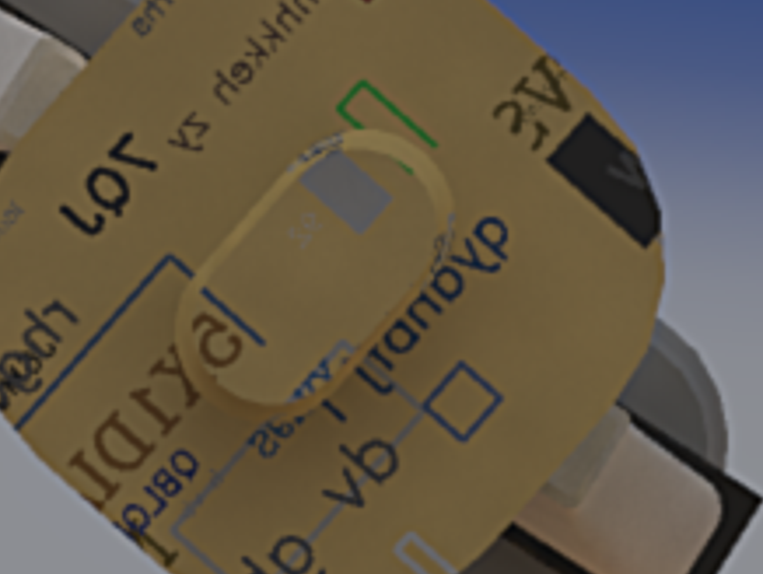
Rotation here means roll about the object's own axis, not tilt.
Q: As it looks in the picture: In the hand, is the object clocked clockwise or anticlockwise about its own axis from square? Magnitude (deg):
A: Clockwise, 8°
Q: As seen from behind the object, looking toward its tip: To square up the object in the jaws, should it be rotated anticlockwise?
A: No
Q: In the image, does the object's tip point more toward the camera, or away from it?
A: Toward
